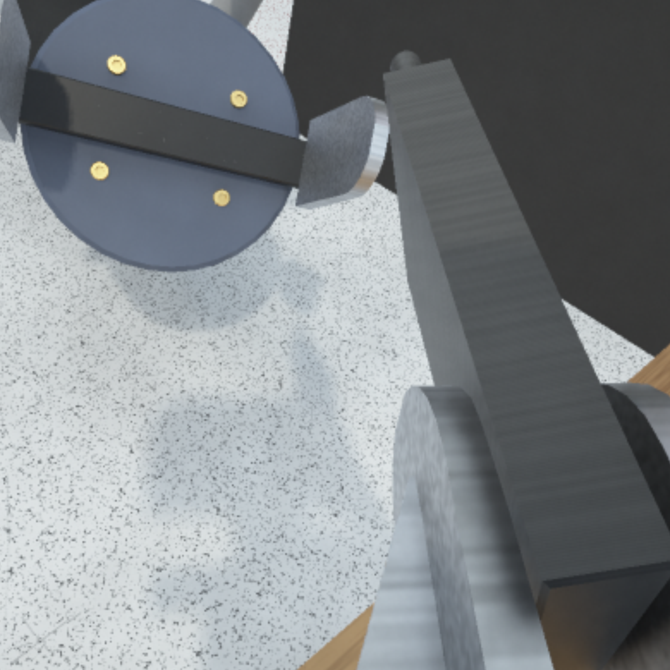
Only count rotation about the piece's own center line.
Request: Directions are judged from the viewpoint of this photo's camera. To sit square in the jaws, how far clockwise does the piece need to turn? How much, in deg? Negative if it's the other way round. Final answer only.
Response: +14
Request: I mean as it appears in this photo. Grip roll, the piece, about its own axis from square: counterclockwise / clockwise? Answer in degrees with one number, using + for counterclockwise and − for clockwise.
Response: +14
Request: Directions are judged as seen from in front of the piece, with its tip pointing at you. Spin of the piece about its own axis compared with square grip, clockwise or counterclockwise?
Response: clockwise
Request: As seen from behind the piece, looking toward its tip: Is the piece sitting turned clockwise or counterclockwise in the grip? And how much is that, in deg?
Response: 14° counterclockwise
